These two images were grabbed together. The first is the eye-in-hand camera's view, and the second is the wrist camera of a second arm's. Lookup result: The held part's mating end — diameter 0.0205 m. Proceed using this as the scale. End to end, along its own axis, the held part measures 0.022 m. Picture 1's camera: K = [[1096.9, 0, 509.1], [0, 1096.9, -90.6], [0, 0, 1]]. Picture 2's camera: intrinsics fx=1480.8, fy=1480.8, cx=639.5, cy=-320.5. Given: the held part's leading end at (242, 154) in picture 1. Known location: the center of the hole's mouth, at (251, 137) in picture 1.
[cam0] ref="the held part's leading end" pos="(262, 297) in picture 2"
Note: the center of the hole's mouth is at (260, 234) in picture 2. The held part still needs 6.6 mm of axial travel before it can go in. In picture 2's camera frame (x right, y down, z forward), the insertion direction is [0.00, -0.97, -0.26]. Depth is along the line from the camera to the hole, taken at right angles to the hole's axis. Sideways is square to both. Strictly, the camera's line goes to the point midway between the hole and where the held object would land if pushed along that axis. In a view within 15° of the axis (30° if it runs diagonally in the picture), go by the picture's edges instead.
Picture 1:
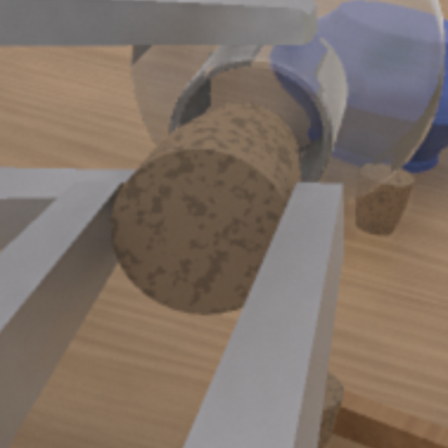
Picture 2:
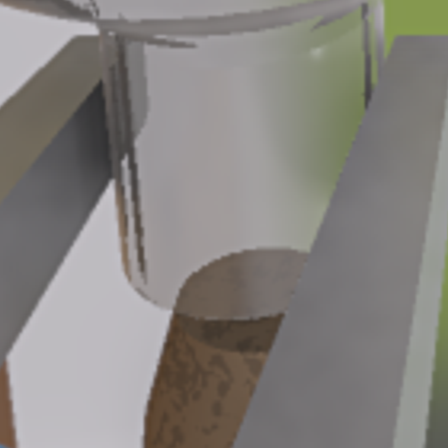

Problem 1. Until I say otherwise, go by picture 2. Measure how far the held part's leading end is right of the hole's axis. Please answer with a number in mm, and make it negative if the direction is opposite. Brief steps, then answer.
Leading end at (262, 297), hole at (260, 234)
Gap along the axis ≈ 6.6 mm
Pushed straight in, it lands at (258, 234)
Its miss has a component of 2.4 px left
Scale that way ≈ 11.57 px/mm
Offset = 2.4 / 11.57 = 0.2 mm
=> -0.2
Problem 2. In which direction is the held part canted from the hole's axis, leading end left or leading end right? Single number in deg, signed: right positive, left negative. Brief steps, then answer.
Leading end at (262, 297)
10 mm back along its center line: (260, 392)
If it were straight, that would be at (269, 389)
The difference has a component of 9.9 px left
At about 11.27 px/mm, that's 9.9 / 11.27 = 0.9 mm
Its tail end leans asin(0.9 / 10) = 5° that way, so its leading end points right
=> 5
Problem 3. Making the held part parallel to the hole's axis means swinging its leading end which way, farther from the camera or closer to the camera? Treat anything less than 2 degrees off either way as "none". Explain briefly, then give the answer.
Leading end at (262, 297)
10 mm back along its center line: (260, 392)
If it were straight, that would be at (269, 389)
The difference has a component of 1.3 px closer to the camera
At about 7.45 px/mm, that's 1.3 / 7.45 = 0.2 mm
Its tail end leans asin(0.2 / 10) = 1° that way, so its leading end points farther from the camera
=> none
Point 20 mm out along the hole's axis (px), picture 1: (223, 189)
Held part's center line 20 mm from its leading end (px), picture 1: (206, 223)
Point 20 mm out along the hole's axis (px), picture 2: (274, 420)
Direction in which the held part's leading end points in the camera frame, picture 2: [0.08, -0.97, -0.21]
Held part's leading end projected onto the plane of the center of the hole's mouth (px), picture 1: (251, 138)
